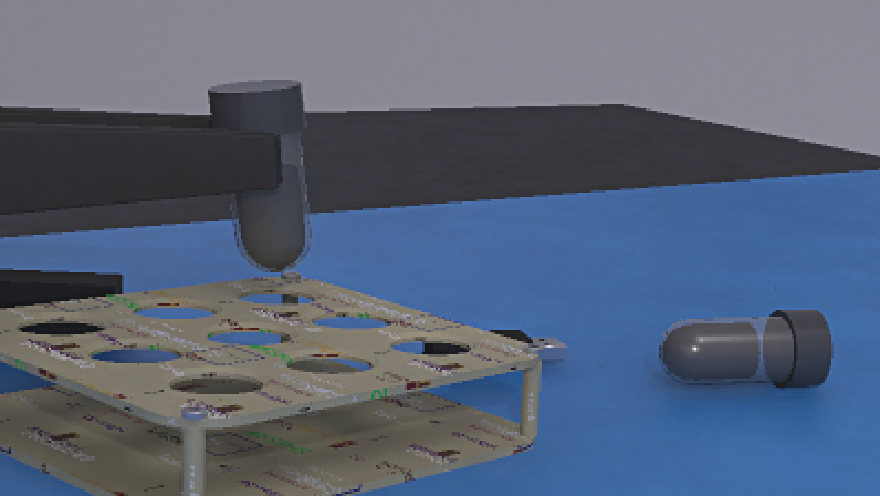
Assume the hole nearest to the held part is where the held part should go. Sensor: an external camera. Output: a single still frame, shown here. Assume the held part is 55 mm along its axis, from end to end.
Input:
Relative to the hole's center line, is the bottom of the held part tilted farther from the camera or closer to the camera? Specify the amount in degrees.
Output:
0°

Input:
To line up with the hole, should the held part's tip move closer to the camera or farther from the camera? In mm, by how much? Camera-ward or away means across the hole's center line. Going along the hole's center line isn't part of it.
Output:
Hard to tell from this view: somewhere between 3.0 mm farther and 16.0 mm farther. I'd look again from closer, or from another side.

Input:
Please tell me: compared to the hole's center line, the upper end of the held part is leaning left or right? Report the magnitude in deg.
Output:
8° left

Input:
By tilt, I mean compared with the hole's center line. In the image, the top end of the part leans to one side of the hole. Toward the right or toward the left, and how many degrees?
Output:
Toward the left, 8°

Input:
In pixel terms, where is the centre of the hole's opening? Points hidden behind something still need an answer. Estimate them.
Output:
(276, 294)

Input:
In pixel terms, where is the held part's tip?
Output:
(278, 270)

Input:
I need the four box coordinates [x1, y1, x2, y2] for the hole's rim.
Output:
[237, 286, 314, 303]

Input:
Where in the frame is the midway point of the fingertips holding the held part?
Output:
(281, 152)

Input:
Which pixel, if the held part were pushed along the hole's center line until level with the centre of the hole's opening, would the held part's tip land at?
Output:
(277, 298)

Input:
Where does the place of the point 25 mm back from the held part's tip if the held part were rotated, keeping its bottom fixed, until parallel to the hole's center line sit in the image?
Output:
(280, 187)

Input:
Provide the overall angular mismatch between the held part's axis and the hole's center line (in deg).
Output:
8
